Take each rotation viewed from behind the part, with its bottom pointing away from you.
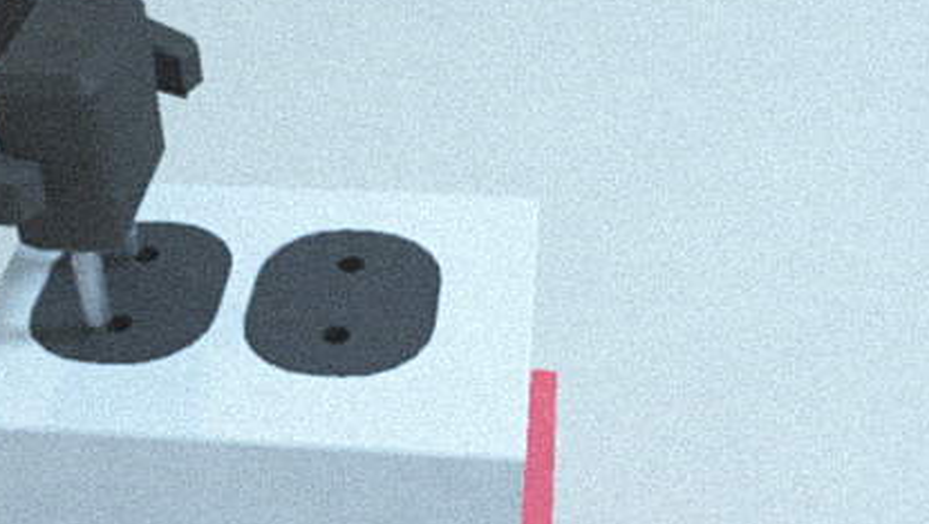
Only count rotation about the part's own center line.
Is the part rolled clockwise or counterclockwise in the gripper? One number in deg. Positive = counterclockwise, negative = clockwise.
24
